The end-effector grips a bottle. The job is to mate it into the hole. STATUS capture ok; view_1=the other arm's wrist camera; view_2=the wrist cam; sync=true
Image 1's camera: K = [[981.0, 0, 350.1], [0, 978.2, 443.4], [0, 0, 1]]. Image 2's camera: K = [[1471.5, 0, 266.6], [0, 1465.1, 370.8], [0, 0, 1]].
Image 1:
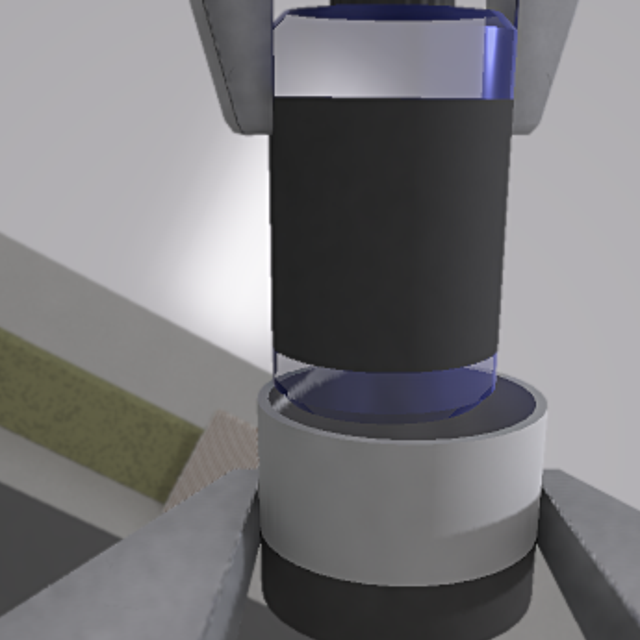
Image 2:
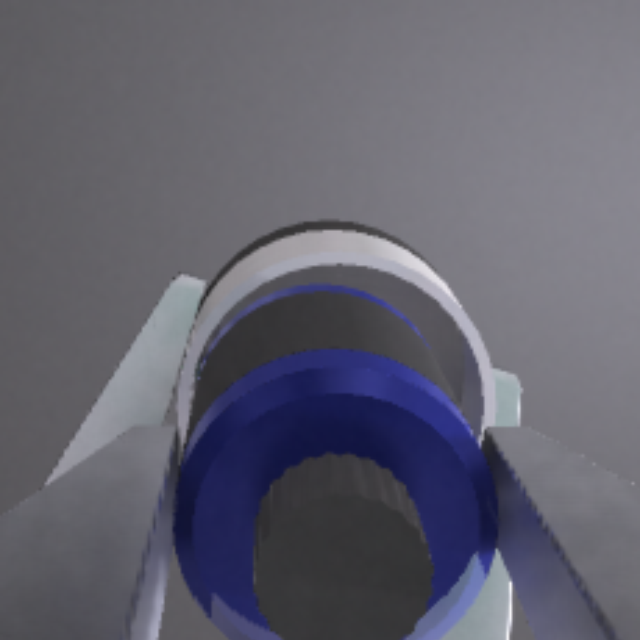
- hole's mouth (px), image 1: (401, 395)
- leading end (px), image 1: (383, 393)
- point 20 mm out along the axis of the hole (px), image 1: (405, 250)
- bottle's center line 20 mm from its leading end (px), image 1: (386, 248)
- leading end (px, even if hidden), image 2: (318, 401)
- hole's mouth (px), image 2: (336, 408)
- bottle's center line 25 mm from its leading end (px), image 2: (326, 459)
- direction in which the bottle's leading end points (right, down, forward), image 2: [0.00, -0.23, 0.97]
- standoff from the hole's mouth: 0.2 mm
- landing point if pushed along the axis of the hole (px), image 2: (318, 401)
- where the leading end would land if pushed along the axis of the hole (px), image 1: (383, 395)
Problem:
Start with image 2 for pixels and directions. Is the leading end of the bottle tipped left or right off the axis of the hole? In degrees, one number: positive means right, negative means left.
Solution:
0.0
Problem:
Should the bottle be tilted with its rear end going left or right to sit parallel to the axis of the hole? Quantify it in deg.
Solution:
0.0 degrees
